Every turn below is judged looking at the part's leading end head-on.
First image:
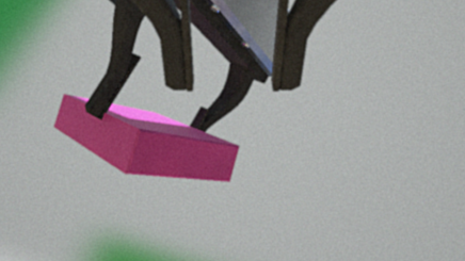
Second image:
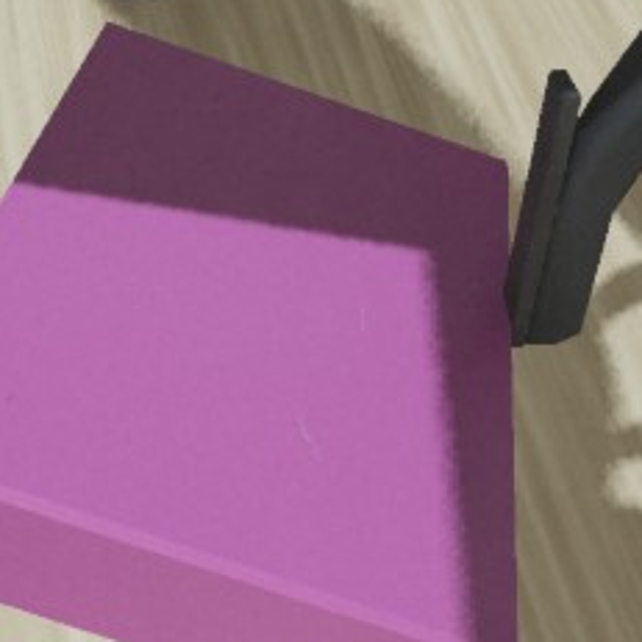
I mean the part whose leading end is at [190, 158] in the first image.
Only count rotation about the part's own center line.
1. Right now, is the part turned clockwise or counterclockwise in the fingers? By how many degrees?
counterclockwise, 16 degrees
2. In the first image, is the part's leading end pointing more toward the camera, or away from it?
toward
